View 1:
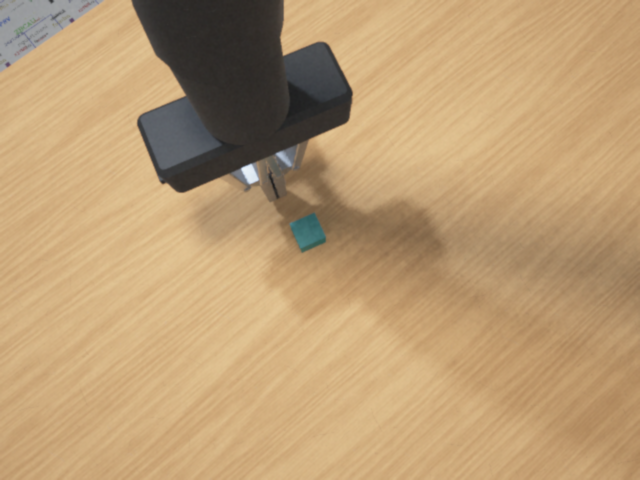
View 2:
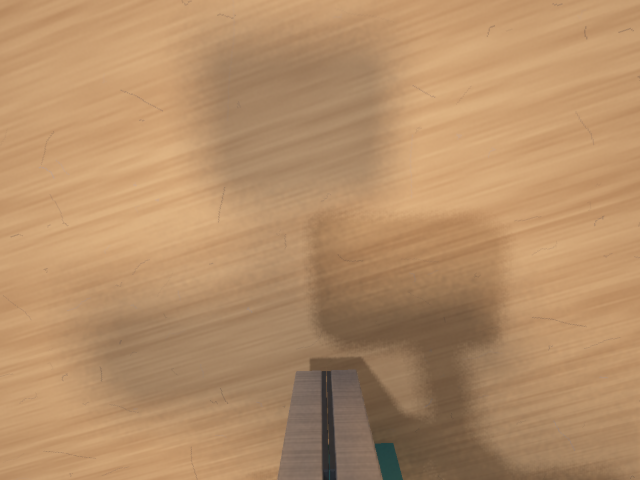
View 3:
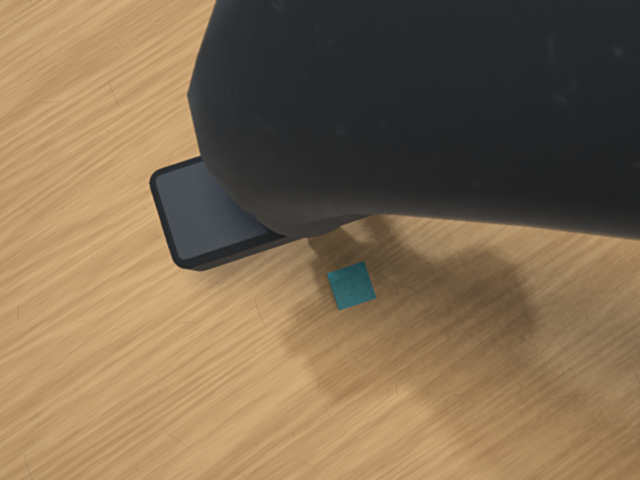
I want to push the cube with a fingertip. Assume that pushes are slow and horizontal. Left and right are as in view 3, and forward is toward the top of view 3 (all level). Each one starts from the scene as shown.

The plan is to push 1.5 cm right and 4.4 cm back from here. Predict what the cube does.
It slides, and turns counterclockwise by about 25° (seen from above).

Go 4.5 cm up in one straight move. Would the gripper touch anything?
No

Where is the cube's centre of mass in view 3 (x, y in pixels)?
(350, 286)
